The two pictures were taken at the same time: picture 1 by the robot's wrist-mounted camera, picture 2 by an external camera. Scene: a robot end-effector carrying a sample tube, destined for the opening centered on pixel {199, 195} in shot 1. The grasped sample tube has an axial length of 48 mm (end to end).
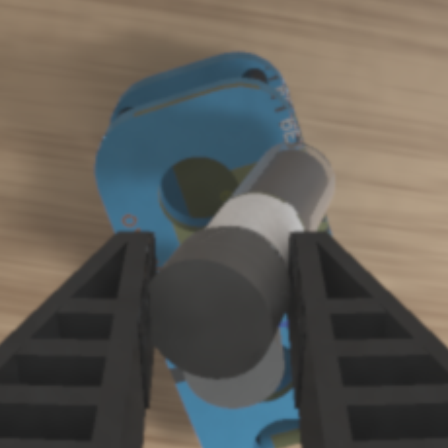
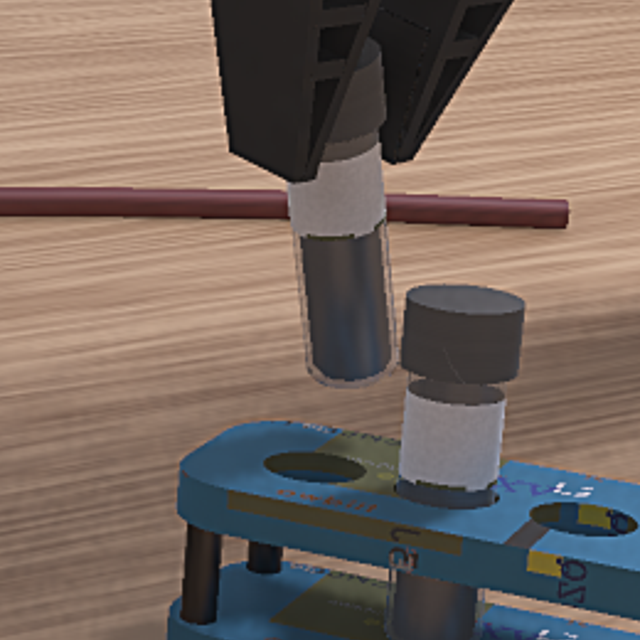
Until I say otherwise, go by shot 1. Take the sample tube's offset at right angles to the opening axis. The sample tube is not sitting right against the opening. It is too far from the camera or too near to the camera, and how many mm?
Too near to the camera, by 5.4 mm.
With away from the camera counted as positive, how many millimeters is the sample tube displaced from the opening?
-5.4 mm
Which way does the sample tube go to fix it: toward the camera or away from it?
Away from the camera, 5.4 mm.
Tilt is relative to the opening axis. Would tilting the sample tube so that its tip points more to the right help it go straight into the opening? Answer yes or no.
no
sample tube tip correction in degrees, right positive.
-17
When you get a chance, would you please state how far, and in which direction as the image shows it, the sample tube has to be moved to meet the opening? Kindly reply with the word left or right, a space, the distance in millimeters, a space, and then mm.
left 16.2 mm
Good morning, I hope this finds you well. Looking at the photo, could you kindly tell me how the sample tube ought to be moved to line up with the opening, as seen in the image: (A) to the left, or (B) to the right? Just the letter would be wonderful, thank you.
A
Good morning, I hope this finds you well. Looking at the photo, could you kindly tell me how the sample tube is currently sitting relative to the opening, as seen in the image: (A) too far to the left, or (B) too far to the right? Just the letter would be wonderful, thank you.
B
